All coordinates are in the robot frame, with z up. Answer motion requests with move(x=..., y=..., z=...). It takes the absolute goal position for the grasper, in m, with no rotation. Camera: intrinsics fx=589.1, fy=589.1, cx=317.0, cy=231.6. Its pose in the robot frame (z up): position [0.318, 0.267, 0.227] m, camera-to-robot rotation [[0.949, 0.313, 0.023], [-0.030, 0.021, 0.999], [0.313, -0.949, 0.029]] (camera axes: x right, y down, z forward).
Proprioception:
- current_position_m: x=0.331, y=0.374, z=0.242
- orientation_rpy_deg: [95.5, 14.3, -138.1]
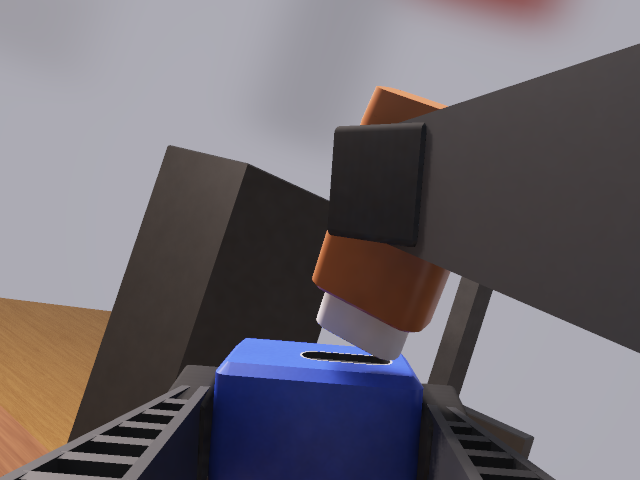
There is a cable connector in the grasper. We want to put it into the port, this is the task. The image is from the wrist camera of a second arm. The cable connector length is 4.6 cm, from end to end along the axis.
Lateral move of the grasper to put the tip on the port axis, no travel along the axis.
move(x=0.330, y=0.382, z=0.242)

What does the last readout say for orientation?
[95.5, 14.3, -138.1]
